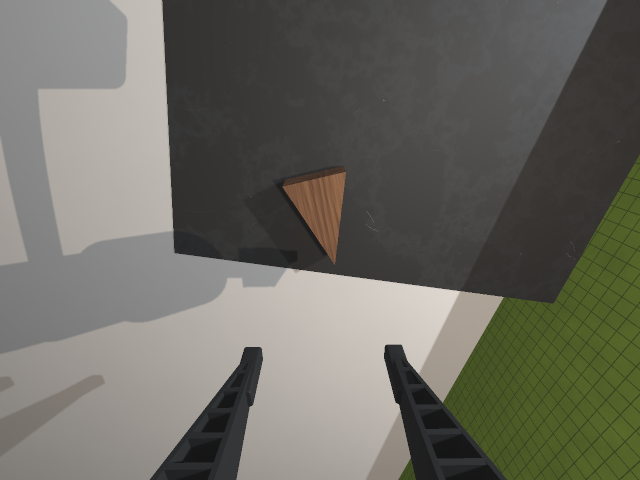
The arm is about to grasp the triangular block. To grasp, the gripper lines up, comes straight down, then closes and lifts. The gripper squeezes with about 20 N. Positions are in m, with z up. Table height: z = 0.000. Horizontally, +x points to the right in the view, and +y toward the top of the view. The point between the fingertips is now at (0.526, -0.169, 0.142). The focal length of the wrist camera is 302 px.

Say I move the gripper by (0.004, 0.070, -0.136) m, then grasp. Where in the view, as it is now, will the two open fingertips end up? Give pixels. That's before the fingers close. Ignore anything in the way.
(288, 166) and (364, 165)

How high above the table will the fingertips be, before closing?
0.006 m

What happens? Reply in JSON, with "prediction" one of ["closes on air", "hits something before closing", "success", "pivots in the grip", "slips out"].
{"prediction": "slips out"}
